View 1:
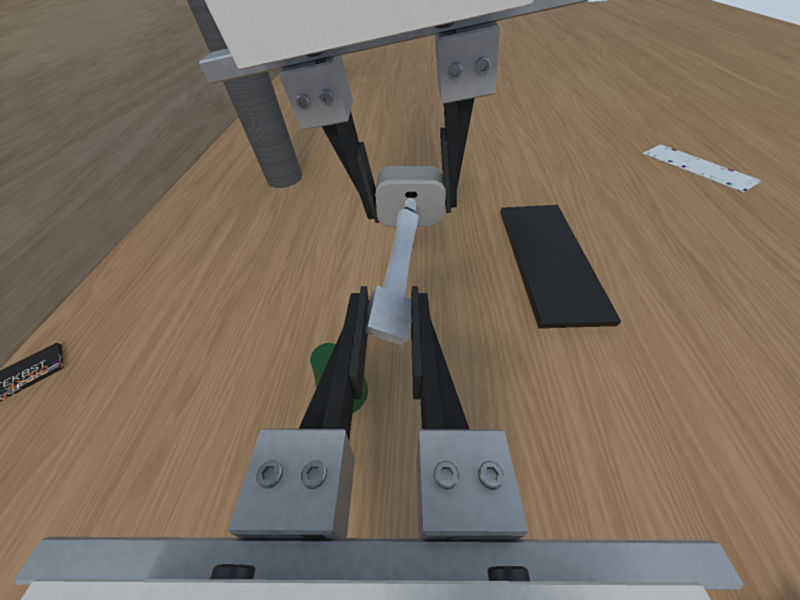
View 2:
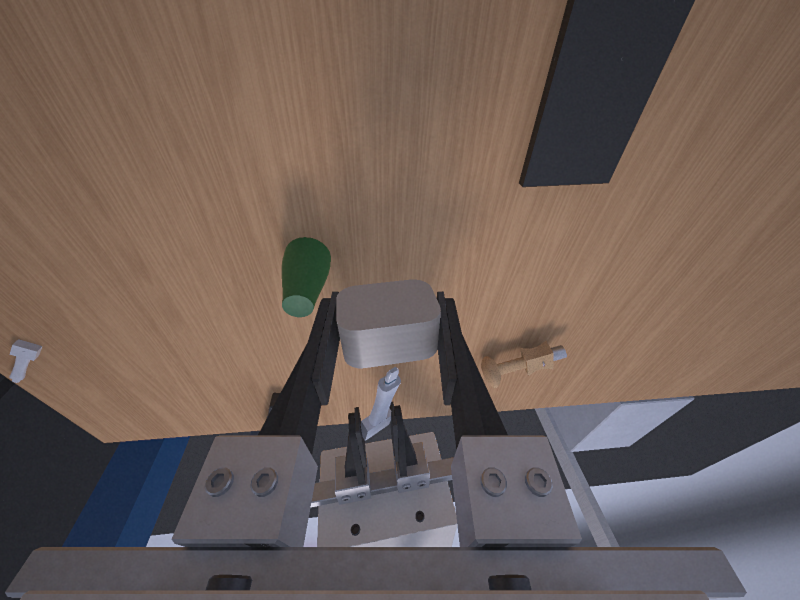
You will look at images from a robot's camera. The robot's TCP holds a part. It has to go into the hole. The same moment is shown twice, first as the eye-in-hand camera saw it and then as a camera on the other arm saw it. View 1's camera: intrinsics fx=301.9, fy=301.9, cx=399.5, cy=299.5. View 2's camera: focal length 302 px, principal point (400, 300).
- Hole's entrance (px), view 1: (411, 194)
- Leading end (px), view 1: (411, 199)
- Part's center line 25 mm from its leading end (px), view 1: (402, 248)
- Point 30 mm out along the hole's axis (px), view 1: (413, 234)
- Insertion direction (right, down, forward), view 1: [0.00, -0.71, 0.71]
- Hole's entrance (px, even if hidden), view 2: (392, 352)
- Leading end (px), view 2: (393, 370)
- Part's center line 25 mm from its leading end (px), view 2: (383, 399)
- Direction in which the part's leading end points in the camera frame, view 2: [0.17, -0.63, -0.75]
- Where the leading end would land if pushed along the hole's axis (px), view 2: (392, 355)
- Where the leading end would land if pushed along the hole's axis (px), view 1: (411, 192)
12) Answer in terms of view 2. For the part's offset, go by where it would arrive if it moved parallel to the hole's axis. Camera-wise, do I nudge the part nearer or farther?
farther
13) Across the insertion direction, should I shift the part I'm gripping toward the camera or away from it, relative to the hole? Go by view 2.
I should shift it away from the camera.
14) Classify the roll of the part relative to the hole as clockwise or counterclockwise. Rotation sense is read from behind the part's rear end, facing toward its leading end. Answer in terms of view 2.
Clockwise
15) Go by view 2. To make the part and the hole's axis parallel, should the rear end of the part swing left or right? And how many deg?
Right, 10.2°
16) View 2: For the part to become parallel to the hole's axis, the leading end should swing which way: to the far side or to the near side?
Far side
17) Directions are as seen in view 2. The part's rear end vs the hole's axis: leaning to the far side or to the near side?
Far side
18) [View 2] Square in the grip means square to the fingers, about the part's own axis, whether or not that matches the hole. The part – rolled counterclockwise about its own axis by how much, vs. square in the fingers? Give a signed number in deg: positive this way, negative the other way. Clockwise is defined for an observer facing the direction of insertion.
-26.4
